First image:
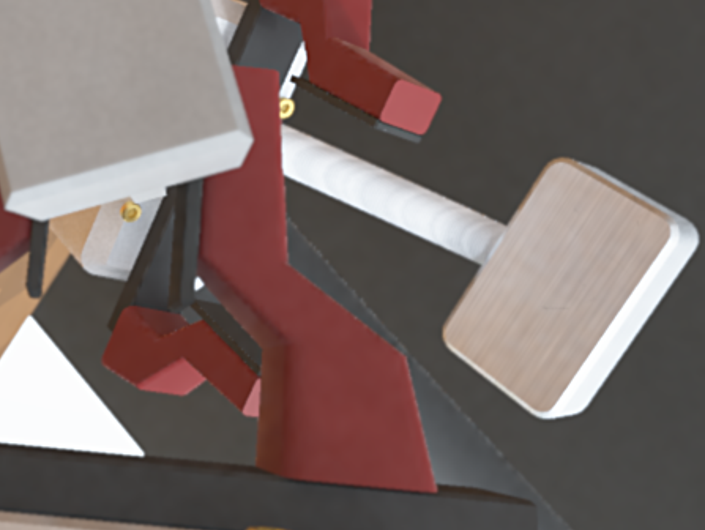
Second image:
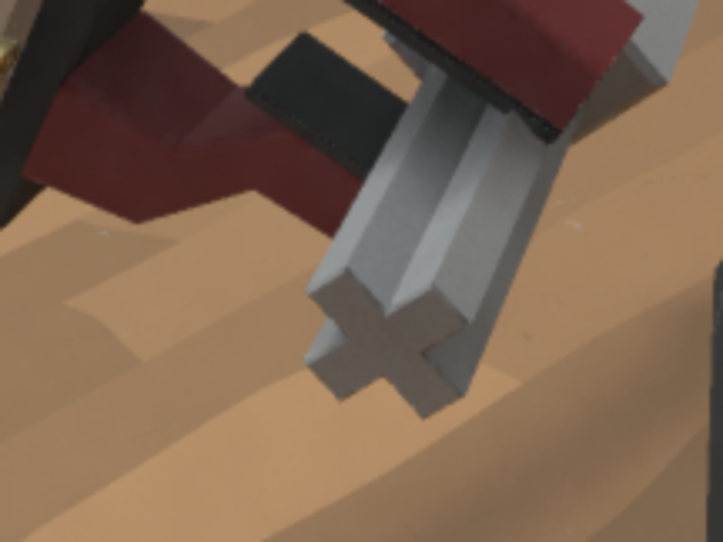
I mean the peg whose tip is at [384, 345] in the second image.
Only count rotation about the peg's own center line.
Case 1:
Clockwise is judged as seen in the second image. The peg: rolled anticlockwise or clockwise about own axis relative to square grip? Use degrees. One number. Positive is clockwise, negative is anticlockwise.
21

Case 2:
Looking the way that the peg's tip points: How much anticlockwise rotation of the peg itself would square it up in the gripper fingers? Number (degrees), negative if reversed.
-21

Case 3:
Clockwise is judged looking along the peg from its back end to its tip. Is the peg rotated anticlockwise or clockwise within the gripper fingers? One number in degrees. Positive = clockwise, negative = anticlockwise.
-21

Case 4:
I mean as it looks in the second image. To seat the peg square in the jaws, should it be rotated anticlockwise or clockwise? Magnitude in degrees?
21° anticlockwise
